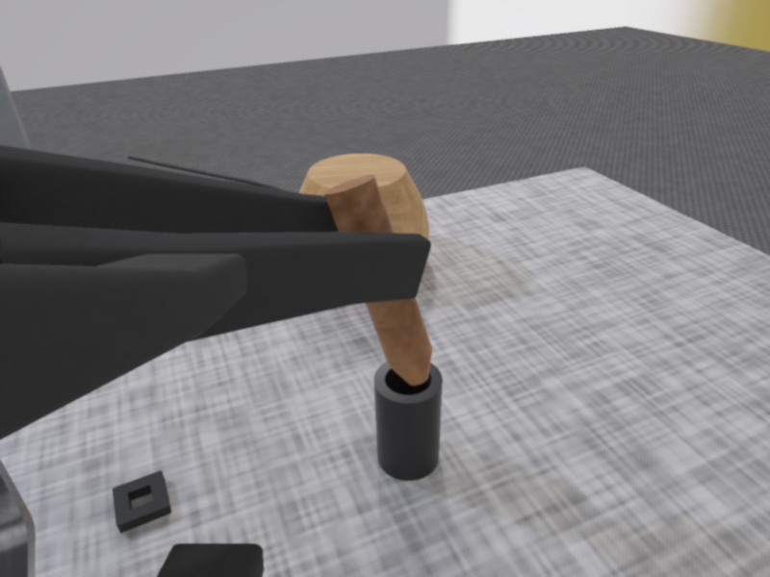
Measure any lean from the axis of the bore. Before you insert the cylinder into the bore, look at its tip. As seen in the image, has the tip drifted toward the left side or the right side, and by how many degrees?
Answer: The right side, 18 degrees
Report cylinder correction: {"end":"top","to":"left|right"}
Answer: {"end":"top","to":"right"}
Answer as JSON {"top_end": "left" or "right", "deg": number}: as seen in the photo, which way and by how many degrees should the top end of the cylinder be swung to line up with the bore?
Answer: {"top_end": "right", "deg": 18}
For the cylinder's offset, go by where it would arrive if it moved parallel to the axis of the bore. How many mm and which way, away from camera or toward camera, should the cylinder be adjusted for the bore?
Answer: 8 mm away from the camera.
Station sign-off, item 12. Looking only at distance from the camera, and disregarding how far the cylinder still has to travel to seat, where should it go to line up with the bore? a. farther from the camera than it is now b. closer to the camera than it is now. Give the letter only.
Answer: a
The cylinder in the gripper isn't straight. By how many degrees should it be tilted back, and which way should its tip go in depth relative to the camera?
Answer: 11°, tip away from the camera
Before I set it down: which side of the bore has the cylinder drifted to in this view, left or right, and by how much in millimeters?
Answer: Right, 4 millimeters
